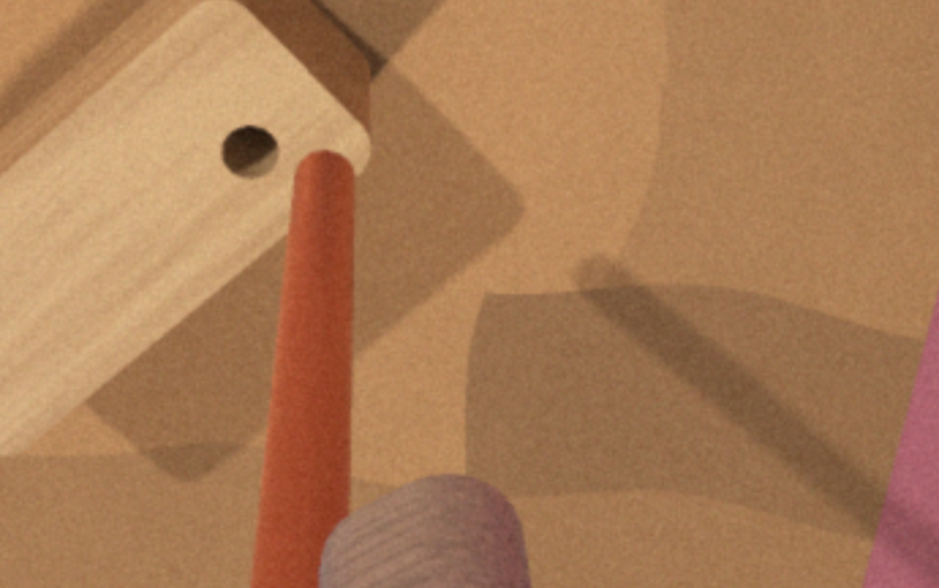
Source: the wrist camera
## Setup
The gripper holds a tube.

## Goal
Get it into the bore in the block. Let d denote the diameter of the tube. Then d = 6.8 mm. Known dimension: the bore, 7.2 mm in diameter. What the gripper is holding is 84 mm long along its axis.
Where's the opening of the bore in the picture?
[250, 152]
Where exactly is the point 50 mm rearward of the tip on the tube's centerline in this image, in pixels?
[309, 425]
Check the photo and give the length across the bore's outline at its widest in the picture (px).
58 px
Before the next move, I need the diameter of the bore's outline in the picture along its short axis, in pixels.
53 px
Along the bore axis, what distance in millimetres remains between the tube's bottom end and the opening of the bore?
17.4 mm
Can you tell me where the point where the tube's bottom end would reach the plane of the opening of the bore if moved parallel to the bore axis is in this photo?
[327, 114]
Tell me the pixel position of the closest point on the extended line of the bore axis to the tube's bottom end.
[240, 219]
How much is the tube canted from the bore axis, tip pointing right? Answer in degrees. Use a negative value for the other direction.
0
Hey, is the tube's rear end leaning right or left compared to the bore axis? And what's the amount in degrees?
0°
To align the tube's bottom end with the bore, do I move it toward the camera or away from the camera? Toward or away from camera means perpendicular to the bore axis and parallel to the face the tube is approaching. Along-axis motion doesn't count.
away
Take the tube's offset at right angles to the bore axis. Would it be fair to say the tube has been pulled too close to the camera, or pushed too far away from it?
pulled
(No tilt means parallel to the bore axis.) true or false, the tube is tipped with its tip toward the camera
false
